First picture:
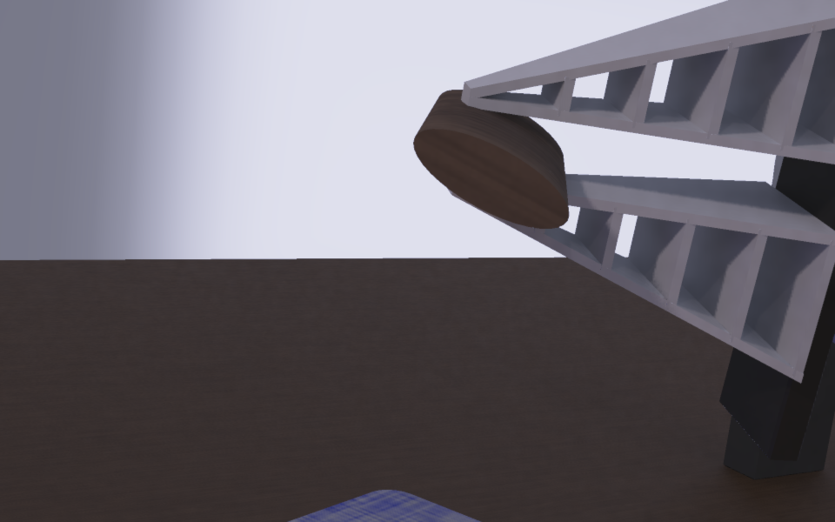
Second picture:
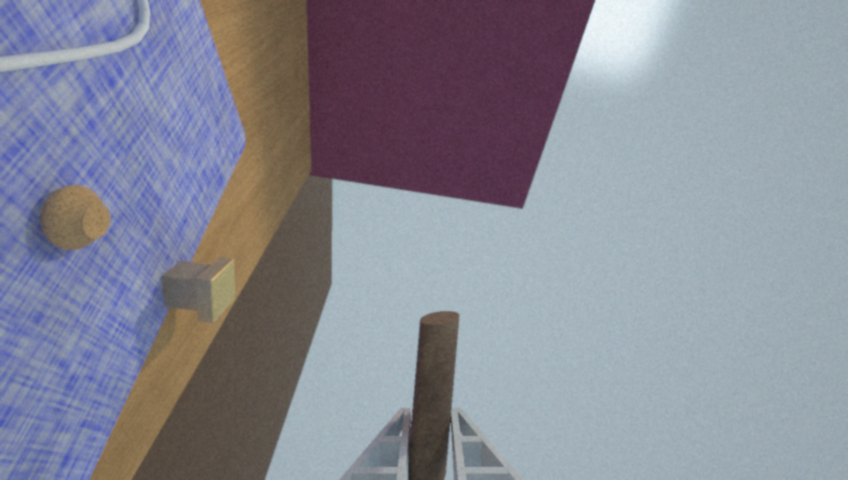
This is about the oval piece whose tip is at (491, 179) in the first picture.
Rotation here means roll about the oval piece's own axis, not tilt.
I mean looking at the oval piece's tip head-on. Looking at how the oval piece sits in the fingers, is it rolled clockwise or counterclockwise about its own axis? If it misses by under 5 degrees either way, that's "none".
Clockwise

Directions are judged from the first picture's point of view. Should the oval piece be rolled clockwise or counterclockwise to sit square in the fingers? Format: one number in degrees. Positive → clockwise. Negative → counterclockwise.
-18
